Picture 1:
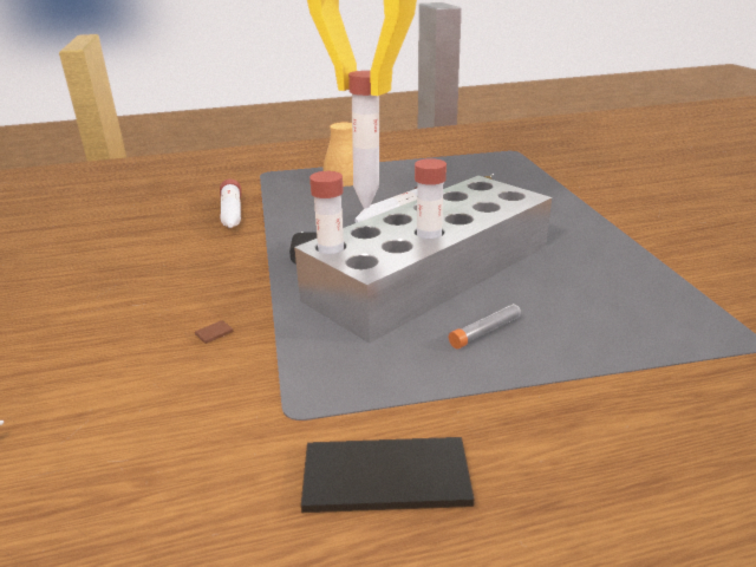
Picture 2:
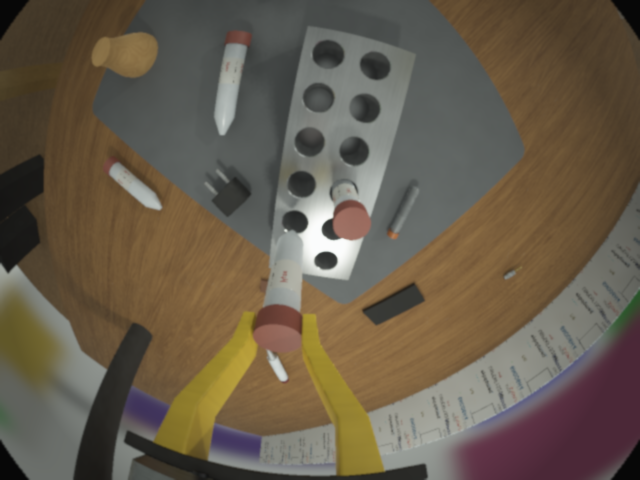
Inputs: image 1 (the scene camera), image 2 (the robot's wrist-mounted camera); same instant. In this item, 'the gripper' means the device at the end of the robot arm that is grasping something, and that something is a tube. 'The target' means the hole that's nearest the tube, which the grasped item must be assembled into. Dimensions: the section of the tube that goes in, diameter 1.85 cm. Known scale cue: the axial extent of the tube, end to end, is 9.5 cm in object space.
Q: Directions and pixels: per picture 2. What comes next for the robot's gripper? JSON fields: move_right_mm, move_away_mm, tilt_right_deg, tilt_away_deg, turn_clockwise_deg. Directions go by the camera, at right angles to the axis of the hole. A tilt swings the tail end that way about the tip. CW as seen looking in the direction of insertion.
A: {"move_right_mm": 0.4, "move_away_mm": 1.6, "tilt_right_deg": -1, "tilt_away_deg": 1, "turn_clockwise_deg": 0}
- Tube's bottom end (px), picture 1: (366, 207)
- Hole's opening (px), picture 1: (365, 232)
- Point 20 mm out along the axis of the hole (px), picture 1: (364, 207)
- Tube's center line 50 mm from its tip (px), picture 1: (365, 140)
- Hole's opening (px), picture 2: (294, 222)
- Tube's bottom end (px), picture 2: (292, 232)
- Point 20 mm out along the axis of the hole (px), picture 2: (292, 235)
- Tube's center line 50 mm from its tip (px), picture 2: (286, 275)
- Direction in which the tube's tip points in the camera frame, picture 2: [-0.02, -0.52, 0.86]
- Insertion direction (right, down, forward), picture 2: [0.00, -0.53, 0.85]
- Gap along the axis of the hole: 19.6 mm
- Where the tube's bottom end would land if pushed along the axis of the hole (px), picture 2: (294, 220)
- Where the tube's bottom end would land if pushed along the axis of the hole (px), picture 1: (367, 231)
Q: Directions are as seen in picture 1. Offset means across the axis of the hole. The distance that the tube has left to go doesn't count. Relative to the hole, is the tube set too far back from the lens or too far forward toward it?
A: Too far back from the lens, 1.3 mm.
